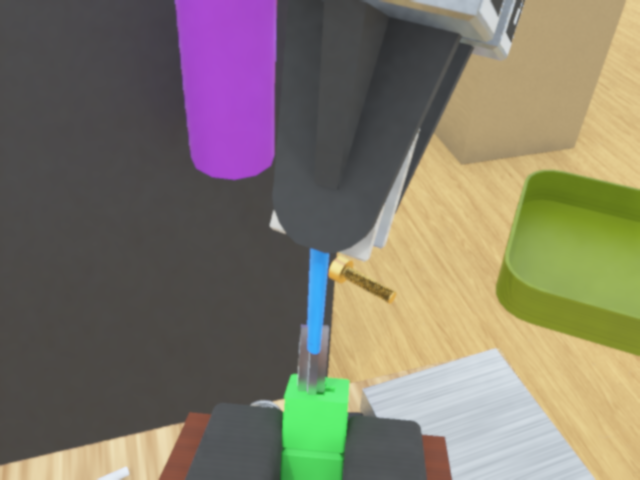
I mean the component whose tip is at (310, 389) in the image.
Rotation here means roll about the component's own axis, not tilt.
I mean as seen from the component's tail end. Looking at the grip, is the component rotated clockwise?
no
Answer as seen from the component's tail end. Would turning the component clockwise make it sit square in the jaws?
yes
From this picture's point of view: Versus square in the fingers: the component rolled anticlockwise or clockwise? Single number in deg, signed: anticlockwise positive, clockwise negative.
+25
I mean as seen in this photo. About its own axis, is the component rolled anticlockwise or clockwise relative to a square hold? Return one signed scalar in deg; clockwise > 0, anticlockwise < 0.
-25
